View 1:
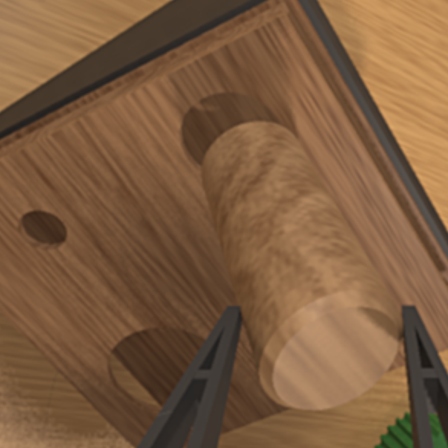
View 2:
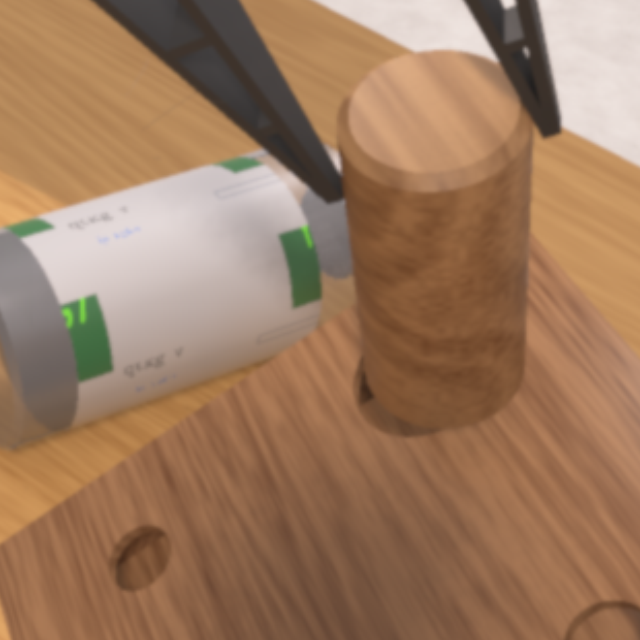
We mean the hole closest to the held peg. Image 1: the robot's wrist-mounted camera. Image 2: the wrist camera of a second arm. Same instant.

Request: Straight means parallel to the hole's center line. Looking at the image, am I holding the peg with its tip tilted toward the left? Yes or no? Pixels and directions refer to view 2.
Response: Yes

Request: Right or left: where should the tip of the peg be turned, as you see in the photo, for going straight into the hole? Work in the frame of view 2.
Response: right

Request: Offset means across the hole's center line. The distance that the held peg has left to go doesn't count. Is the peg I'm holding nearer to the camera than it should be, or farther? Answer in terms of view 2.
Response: It's nearer than it should be.

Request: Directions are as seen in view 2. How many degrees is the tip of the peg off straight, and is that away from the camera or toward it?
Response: 11°, away from the camera

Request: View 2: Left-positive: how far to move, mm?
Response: 3.0 mm

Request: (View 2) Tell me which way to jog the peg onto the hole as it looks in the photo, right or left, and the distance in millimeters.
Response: Left, 3.0 millimeters

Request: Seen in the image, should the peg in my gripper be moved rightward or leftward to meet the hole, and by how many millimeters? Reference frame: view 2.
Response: Leftward, 3.0 mm
